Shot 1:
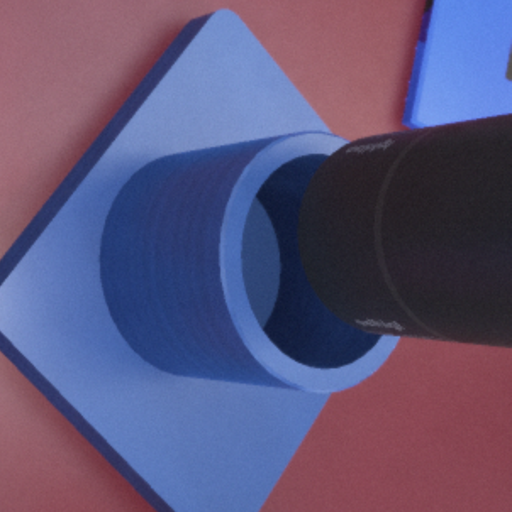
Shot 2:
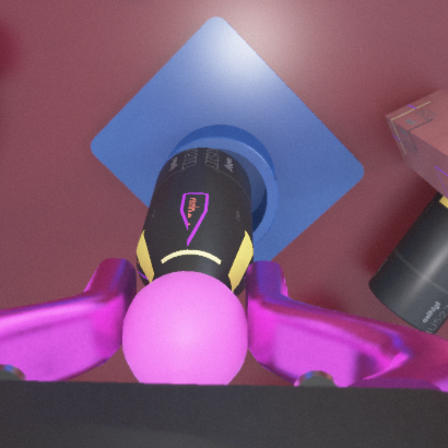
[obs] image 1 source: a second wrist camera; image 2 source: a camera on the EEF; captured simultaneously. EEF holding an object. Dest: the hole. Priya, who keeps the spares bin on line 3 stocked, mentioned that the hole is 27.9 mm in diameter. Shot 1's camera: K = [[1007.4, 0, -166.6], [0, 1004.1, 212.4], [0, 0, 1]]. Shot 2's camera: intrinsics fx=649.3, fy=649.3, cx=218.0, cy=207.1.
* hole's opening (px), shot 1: (324, 260)
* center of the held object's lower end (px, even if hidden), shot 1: (383, 234)
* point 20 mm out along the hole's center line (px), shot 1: (473, 256)
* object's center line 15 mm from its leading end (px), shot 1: (483, 231)
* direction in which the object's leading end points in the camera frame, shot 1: [-0.20, 0.04, 0.98]
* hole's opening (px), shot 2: (216, 199)
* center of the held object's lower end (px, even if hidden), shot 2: (203, 191)
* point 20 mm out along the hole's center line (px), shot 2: (211, 219)
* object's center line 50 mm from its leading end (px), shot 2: (190, 299)
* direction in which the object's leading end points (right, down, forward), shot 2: [0.03, -0.44, 0.90]
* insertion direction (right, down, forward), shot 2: [0.05, -0.26, 0.96]
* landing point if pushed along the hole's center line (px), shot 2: (205, 186)
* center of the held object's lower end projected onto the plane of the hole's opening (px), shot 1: (342, 236)
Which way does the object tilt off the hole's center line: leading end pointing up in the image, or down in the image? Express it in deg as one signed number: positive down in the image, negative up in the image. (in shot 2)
-11
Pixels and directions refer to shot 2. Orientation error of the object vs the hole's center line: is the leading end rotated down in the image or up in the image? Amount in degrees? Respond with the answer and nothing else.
up, 11°
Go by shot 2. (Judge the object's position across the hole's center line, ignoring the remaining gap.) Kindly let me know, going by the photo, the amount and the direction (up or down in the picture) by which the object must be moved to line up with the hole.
Down, 3.6 mm
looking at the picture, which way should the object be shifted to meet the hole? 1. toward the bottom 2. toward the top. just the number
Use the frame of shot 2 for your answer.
1
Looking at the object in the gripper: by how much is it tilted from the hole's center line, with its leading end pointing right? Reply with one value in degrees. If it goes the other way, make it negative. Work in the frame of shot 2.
-1
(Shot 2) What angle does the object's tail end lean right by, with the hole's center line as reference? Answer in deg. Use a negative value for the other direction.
+1
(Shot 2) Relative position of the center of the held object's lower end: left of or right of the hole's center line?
left
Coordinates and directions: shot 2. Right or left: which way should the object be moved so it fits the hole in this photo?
right
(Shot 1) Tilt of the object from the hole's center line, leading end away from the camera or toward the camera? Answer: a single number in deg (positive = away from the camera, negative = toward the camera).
+11
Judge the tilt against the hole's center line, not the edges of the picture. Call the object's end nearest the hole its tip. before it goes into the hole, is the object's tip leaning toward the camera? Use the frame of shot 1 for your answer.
no
